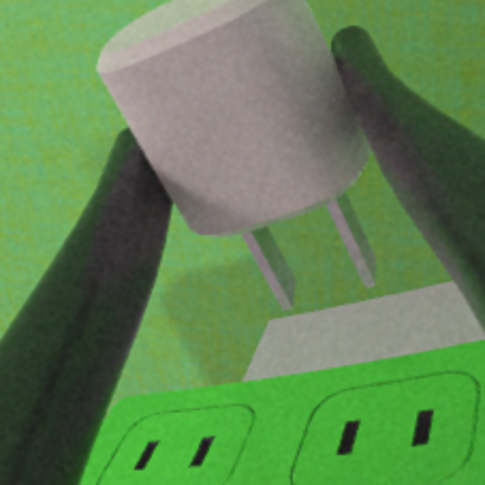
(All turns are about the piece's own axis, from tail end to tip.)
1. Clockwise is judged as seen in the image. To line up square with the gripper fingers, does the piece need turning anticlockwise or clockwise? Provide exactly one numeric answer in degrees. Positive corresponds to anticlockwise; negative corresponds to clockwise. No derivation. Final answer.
9

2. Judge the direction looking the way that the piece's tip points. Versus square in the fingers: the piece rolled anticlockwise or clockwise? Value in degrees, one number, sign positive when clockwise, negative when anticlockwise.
9

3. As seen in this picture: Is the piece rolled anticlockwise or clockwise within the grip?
Clockwise

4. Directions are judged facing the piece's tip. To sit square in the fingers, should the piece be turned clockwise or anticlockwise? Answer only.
Clockwise
